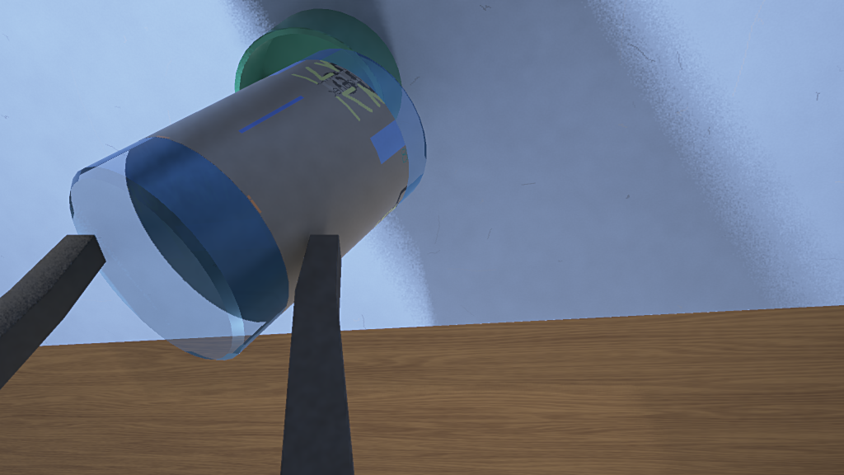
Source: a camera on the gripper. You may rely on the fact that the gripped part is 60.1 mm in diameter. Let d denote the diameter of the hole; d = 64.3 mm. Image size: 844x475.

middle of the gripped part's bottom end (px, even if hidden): x=358, y=129
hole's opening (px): x=309, y=109
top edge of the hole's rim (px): x=300, y=34
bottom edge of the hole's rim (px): x=317, y=173
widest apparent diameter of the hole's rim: 155 px
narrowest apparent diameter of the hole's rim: 125 px
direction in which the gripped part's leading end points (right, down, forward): [0.51, -0.54, 0.67]
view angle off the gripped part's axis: 45°
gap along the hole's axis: 34.6 mm
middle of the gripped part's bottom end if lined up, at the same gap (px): x=278, y=145
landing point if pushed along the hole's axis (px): x=382, y=93
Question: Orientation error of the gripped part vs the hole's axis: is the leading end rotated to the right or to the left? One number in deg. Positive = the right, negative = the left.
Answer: +19
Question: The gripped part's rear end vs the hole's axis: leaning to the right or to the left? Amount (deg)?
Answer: 19° left
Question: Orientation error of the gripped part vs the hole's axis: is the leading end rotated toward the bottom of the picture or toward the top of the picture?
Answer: up
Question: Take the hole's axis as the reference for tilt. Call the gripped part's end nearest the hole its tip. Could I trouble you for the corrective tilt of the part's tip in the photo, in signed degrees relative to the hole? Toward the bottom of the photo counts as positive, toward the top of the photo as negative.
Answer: +2°
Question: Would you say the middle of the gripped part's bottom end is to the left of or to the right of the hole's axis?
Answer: right
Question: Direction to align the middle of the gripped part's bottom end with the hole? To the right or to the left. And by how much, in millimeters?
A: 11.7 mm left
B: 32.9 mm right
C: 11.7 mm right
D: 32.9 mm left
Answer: D
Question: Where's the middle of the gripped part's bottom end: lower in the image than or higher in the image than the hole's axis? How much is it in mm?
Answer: 9.8 mm higher
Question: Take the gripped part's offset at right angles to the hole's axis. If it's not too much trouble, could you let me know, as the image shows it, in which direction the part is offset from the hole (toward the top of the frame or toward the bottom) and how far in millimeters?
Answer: Toward the top of the frame, 9.8 mm
